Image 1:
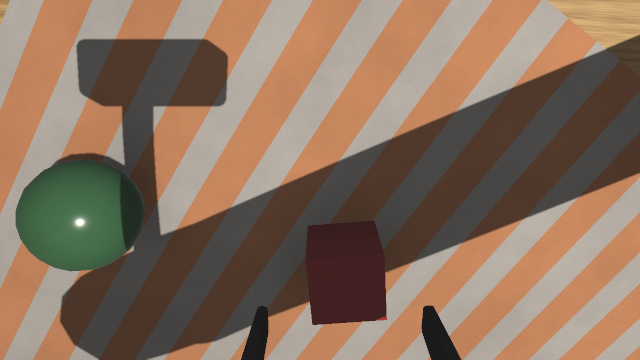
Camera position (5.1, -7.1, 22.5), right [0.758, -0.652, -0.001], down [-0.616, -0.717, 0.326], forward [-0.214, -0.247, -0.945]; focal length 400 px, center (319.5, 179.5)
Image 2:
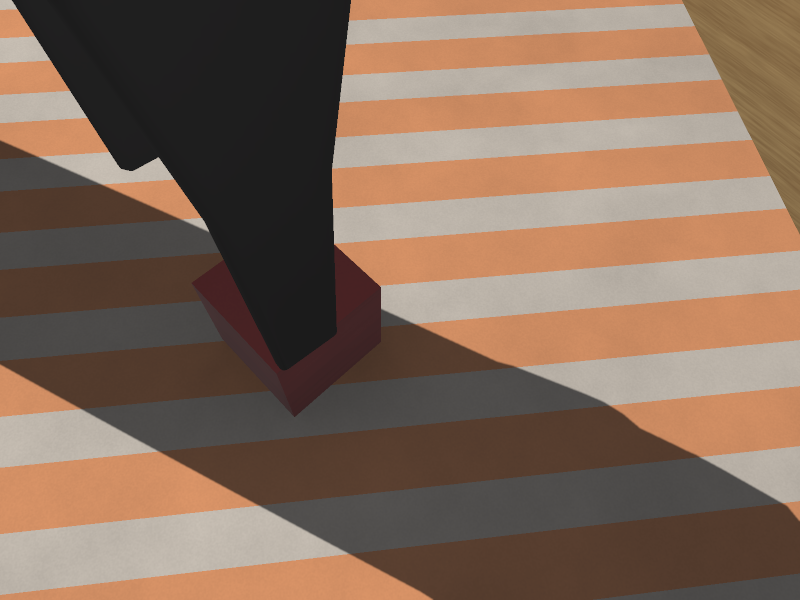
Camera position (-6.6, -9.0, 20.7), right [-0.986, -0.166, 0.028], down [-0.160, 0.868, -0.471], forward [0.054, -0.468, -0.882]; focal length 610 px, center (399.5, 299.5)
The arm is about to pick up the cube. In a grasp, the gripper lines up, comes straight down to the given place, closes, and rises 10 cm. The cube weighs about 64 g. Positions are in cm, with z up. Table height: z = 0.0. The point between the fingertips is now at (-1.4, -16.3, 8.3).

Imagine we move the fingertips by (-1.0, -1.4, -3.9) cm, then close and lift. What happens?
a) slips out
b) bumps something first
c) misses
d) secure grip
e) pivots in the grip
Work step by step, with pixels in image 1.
Open fingertips: (282, 297) and (405, 297)
Their height above the table: 4.4 cm
Way in: clear.
Between the pads: nothing. They close 0.3 cm short of it.
Answer: c

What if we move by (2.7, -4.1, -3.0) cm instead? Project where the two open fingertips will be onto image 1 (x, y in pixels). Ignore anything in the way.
(368, 302) and (498, 301)

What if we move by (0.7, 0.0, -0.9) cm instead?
(282, 296) and (431, 296)
